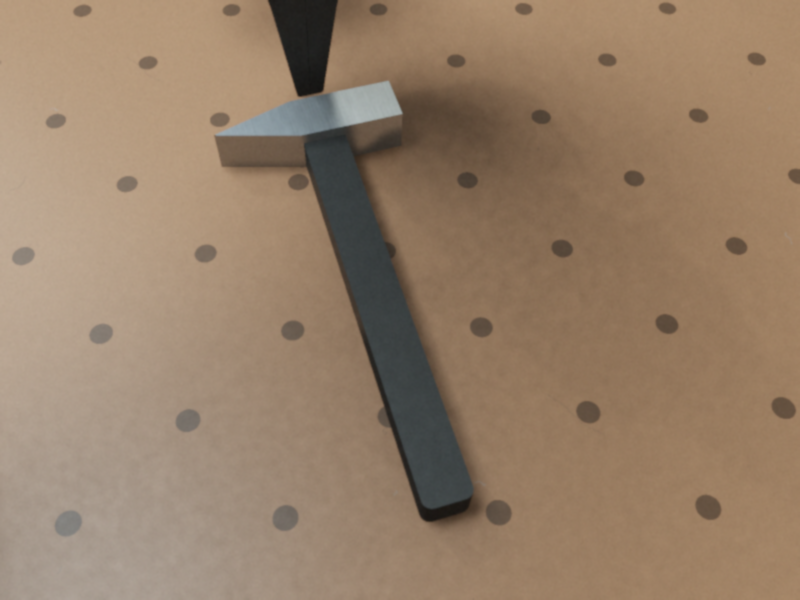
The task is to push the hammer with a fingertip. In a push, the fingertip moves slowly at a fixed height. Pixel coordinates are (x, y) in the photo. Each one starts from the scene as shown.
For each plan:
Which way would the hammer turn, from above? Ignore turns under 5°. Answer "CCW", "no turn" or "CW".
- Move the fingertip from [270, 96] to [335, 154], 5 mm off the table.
no turn
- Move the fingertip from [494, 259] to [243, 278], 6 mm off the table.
CW
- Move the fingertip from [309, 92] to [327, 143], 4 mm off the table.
no turn
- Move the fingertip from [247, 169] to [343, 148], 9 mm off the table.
no turn
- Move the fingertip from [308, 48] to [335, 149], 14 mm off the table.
no turn
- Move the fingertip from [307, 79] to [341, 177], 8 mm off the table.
no turn
